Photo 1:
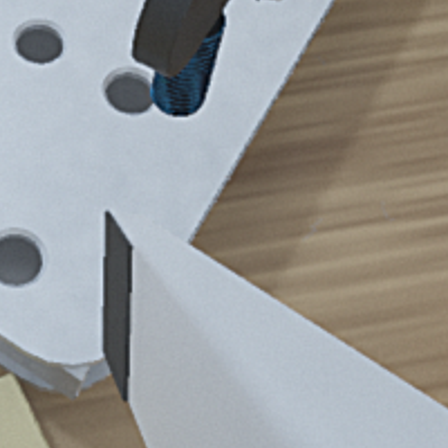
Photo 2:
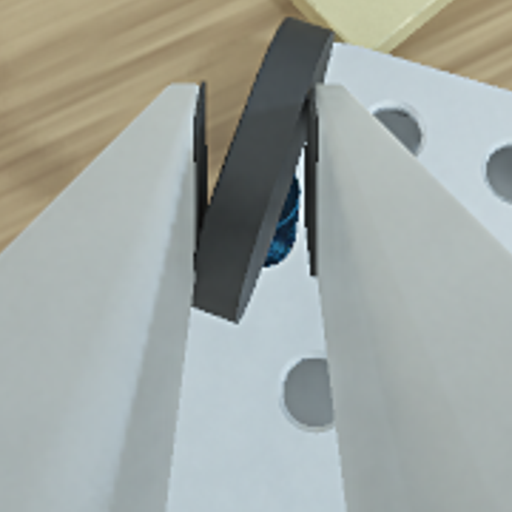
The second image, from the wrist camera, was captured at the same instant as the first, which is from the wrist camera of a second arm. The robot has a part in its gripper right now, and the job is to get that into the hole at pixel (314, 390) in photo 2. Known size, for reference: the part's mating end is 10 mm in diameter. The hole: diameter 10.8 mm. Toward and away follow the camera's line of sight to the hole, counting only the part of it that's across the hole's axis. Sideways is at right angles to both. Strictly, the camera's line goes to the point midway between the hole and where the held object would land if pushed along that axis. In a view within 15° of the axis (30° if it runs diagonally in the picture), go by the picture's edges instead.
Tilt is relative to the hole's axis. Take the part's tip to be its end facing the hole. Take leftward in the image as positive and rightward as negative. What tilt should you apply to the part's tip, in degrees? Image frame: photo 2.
-3°
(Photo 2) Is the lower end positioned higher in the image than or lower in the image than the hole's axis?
Higher
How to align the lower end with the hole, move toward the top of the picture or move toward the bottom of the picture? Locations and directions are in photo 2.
Down
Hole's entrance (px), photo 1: [131, 90]
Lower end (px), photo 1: [177, 95]
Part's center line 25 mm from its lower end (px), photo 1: [197, 10]
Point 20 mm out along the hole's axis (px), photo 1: [146, 36]
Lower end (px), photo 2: [262, 235]
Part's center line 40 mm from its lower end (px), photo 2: [264, 150]
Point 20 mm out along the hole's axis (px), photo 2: [313, 376]
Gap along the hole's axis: 29.0 mm
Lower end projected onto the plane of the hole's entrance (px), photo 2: [271, 275]
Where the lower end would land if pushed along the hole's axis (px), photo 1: [150, 171]
